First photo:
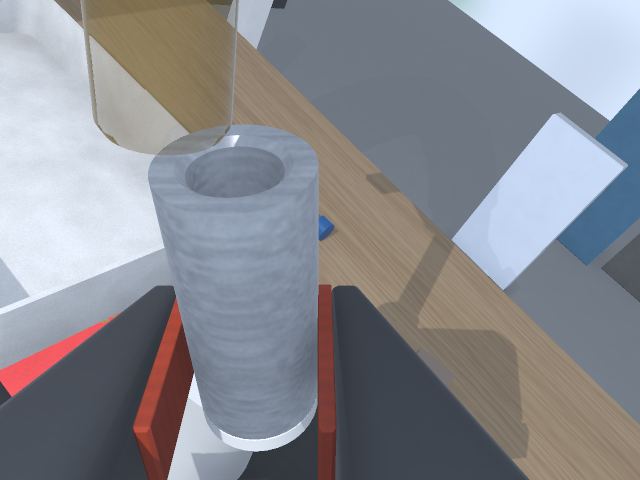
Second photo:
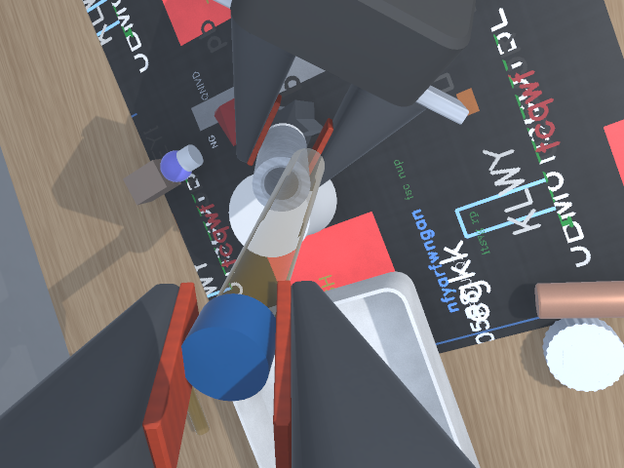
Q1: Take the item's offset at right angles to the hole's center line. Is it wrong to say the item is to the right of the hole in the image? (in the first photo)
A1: Yes

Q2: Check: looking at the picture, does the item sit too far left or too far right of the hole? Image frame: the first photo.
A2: Too far left

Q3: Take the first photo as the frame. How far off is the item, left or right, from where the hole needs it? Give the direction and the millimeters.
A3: 6 mm left

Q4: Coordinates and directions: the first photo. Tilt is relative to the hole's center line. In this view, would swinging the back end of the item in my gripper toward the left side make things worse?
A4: No

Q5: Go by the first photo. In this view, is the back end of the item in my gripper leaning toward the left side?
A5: No

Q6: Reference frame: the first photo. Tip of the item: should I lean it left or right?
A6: Right.

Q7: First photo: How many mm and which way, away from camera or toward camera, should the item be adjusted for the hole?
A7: 13 mm away from the camera.

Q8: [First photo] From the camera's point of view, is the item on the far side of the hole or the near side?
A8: The near side
